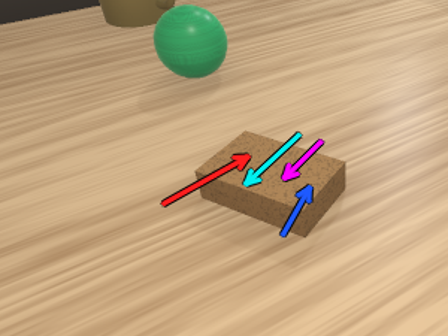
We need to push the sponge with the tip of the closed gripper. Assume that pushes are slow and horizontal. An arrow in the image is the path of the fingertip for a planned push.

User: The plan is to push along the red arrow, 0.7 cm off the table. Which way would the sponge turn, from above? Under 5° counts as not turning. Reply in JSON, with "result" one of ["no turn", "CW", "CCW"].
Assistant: {"result": "CW"}
